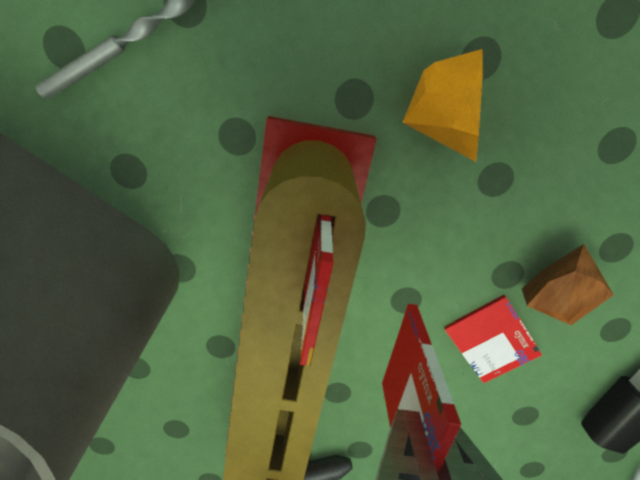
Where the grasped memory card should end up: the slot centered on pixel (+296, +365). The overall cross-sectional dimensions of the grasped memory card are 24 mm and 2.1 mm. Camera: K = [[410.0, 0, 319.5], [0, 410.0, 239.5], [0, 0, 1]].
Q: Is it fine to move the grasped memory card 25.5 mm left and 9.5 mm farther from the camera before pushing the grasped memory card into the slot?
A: Yes. It's already straight, so go ahead.
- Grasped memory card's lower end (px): (398, 345)
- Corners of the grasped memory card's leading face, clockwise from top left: (407, 302), (417, 304), (389, 383), (381, 382)
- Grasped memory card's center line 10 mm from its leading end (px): (406, 376)
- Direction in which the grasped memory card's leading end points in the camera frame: [0.00, -0.44, 0.90]
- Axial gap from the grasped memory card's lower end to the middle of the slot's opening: 6.1 mm
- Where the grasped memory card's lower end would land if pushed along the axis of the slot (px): (394, 329)
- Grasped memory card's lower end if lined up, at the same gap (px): (295, 382)
